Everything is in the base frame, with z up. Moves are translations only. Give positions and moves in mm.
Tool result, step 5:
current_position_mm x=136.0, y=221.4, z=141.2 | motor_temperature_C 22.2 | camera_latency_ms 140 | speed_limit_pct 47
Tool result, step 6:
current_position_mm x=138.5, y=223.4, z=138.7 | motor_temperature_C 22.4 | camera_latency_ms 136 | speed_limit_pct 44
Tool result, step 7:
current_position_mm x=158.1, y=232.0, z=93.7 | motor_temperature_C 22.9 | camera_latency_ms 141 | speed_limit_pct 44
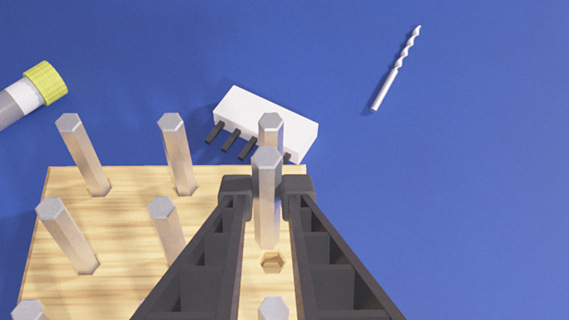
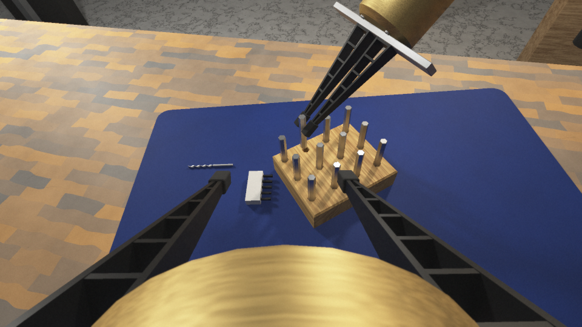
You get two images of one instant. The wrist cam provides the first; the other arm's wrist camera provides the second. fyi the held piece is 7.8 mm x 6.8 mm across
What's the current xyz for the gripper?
x=158.1, y=232.0, z=93.7
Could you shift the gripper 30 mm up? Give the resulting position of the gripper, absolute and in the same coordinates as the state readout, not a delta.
x=158.1, y=232.0, z=123.7
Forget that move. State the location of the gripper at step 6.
x=138.5, y=223.4, z=138.7
